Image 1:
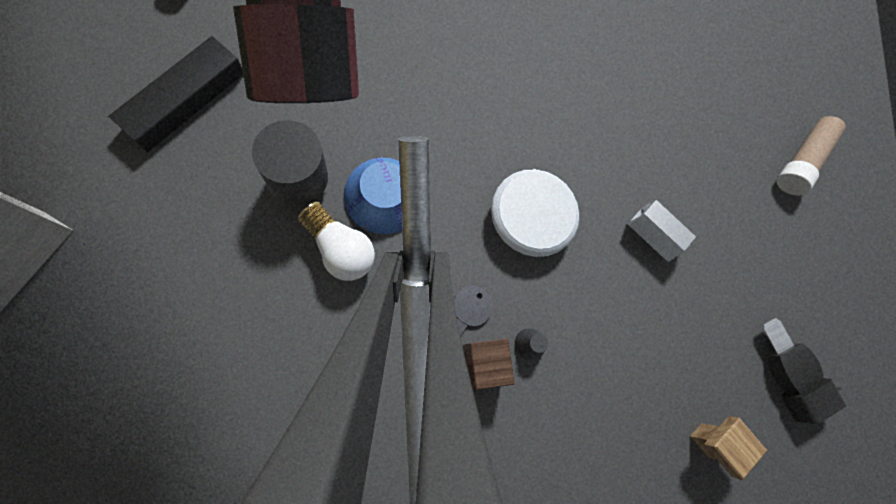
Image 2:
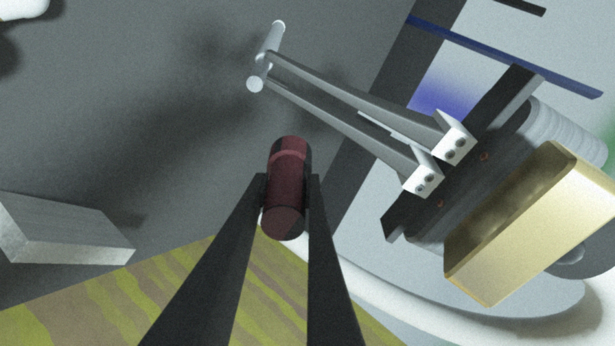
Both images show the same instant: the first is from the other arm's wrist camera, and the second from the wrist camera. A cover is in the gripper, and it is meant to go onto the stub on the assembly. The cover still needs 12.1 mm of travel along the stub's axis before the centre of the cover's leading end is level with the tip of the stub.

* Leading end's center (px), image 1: (304, 97)
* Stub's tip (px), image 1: (413, 138)
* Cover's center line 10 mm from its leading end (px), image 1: (297, 30)
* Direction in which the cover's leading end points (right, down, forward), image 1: [-0.01, 0.92, 0.40]
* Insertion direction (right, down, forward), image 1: [0.00, 0.91, 0.41]
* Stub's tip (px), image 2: (254, 84)
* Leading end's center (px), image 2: (291, 153)
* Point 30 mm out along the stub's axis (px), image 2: (242, 112)
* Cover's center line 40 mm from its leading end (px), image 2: (284, 213)
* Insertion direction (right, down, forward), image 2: [0.00, -0.54, 0.84]
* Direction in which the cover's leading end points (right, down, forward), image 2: [0.01, -0.52, 0.85]
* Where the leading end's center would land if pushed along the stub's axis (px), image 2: (292, 140)
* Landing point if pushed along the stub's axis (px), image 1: (313, 168)
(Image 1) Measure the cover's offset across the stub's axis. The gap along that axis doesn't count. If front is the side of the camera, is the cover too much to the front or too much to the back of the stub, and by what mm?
Too much to the front, 22.7 mm.
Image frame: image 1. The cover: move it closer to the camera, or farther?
Farther
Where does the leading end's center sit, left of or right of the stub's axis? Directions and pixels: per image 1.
Left
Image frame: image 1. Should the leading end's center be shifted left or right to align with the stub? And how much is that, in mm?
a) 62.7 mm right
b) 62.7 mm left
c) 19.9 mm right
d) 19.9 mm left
c
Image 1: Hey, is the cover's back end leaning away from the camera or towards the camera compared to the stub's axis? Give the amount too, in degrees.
Away, 1°
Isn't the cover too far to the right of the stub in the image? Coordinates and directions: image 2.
Yes
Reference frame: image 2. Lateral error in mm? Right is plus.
20.8 mm
